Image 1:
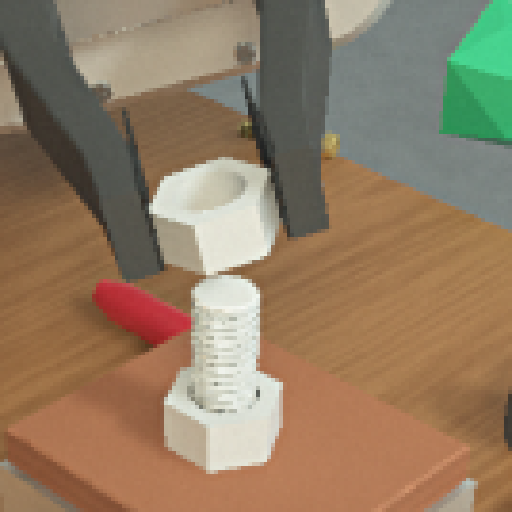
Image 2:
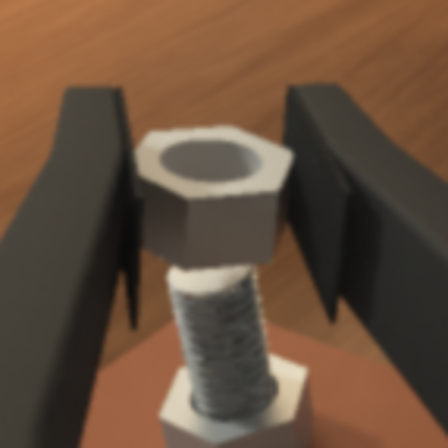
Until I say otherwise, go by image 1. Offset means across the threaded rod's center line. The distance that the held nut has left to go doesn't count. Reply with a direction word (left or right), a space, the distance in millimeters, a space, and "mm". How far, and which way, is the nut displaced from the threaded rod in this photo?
left 1 mm
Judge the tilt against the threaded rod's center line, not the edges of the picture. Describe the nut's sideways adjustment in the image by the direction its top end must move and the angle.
Right, 13°
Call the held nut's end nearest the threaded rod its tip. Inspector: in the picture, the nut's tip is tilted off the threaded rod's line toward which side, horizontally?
Right
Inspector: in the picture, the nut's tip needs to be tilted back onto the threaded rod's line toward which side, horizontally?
Left
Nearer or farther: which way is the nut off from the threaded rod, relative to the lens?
Farther
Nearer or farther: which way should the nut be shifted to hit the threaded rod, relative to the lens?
Nearer
